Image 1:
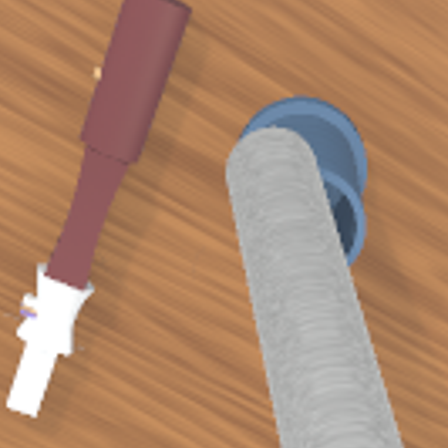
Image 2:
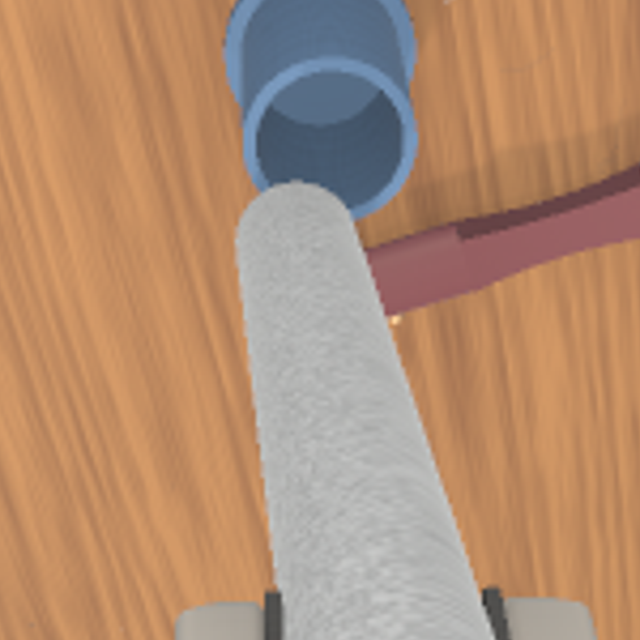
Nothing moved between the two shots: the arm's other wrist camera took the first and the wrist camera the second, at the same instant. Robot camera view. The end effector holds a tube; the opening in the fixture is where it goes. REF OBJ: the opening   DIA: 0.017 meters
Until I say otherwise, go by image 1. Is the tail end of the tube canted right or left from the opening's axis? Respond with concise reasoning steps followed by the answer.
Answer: Leading end at (271, 171)
50 mm back along its center line: (320, 367)
If it were straight, that would be at (274, 316)
The difference has a component of 44.5 px right
At about 7.89 px/mm, that's 44.5 / 7.89 = 5.6 mm
Its tail end leans asin(5.6 / 50) = 6° that way, so its leading end points left
Final answer: Right
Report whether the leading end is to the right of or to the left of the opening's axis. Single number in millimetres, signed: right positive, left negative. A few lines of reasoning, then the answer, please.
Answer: Leading end at (271, 171), opening at (304, 228)
Gap along the axis ≈ 2.8 mm
Pushed straight in, it lands at (271, 165)
Its miss has a component of 30.6 px left
Scale that way ≈ 6.22 px/mm
Offset = 30.6 / 6.22 = 4.9 mm
Final answer: -4.9
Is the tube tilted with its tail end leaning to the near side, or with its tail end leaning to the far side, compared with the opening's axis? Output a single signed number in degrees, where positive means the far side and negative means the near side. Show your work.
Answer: If it were straight, the tube would be seen about 20° from end-on
It's seen about 29° from end-on
Its tail end leans 29 - 20 = 9° to the far side, so its leading end points to the near side
Final answer: 9
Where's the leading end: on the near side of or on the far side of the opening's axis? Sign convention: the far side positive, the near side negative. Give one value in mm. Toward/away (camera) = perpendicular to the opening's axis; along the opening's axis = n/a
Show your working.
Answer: Image 1: leading end at (271, 171), opening at (304, 228)
Image 2: leading end at (296, 242), opening at (330, 143)
Let g be the gap along the axis, d the offset away from image 1's camera, and s the offset to the right in image 1
s ≈ -4.9 mm
In image 1 it looks -8.8 mm out along the axis: 0.38 g + 0.93 d + 0.03 s = -8.8
In image 2 it looks 10.5 mm out along the axis: 0.41 g - 0.56 d - 0.72 s = 10.5
Solving: g = 2.8 mm, d = -10.4 mm
Final answer: -10.4
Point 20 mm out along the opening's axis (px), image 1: (308, 281)
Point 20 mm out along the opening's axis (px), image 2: (338, 224)
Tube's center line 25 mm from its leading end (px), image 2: (311, 310)
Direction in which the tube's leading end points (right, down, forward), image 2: [-0.07, -0.50, 0.86]
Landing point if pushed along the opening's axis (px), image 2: (295, 231)
